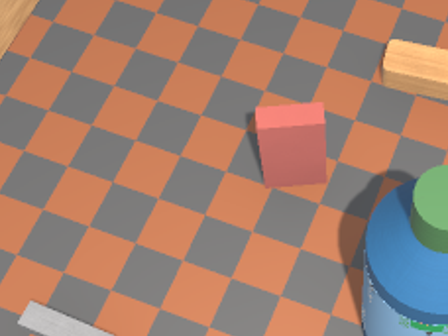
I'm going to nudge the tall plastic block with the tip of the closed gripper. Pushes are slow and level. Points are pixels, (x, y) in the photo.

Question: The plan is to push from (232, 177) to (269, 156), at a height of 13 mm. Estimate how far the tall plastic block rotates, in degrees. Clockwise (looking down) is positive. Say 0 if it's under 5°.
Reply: 11
